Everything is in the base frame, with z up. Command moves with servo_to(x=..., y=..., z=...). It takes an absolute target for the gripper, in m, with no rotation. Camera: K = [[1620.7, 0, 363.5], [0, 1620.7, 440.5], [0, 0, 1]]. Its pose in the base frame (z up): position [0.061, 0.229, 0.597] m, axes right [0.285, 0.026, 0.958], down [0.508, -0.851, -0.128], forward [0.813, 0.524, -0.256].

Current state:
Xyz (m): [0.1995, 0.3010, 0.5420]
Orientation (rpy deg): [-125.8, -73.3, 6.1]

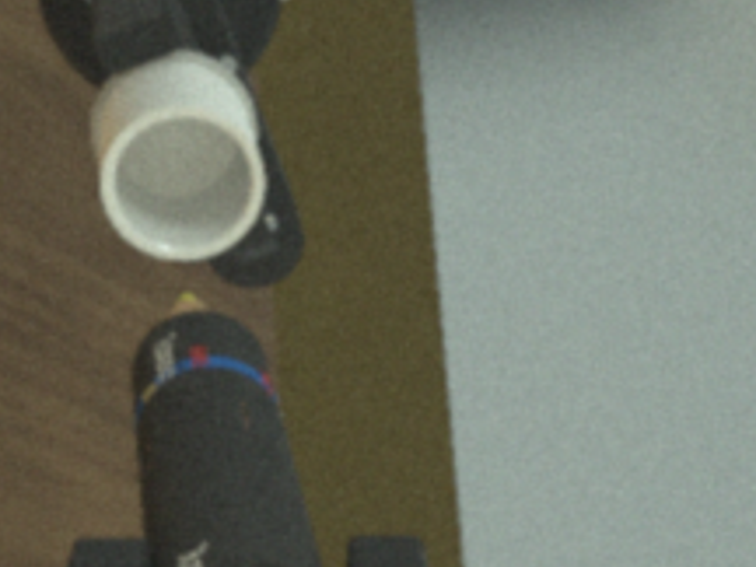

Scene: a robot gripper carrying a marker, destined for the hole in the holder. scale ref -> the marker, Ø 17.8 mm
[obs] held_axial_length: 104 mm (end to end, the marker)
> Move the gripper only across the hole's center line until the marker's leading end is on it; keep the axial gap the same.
servo_to(x=0.2011, y=0.3009, z=0.5439)
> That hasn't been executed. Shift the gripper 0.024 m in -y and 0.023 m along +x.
servo_to(x=0.2225, y=0.2770, z=0.5420)
